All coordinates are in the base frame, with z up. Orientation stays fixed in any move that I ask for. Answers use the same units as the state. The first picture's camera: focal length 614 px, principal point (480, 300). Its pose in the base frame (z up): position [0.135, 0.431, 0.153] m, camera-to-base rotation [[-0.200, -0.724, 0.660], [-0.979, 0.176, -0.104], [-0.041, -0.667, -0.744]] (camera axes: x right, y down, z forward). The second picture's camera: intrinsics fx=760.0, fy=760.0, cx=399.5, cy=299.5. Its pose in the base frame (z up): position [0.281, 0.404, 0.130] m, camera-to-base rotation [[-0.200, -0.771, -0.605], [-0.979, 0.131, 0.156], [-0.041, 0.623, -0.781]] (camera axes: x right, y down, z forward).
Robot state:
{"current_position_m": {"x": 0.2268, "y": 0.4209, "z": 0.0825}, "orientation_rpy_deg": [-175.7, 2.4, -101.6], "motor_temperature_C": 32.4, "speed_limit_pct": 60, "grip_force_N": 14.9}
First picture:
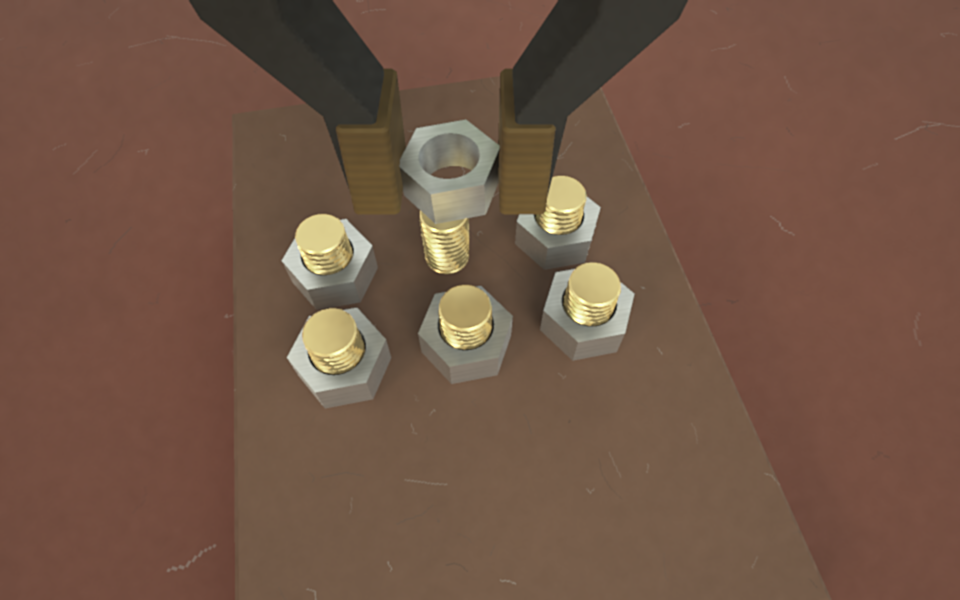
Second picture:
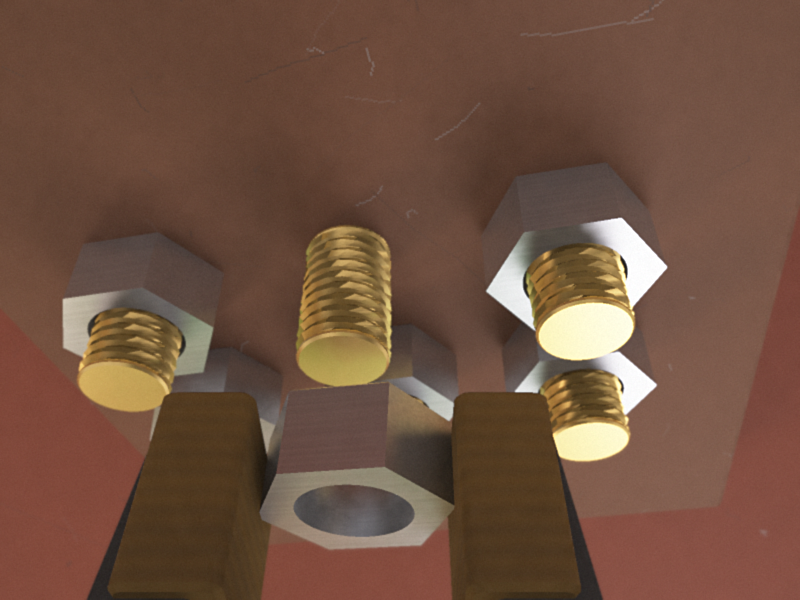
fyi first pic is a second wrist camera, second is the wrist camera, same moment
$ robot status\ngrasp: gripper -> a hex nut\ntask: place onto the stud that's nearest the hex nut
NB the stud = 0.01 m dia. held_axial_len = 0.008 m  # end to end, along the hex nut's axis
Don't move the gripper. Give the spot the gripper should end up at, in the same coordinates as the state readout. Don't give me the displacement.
{"x": 0.2268, "y": 0.4209, "z": 0.0825}

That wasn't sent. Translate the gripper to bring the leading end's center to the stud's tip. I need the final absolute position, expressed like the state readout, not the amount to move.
{"x": 0.2290, "y": 0.4229, "z": 0.0750}
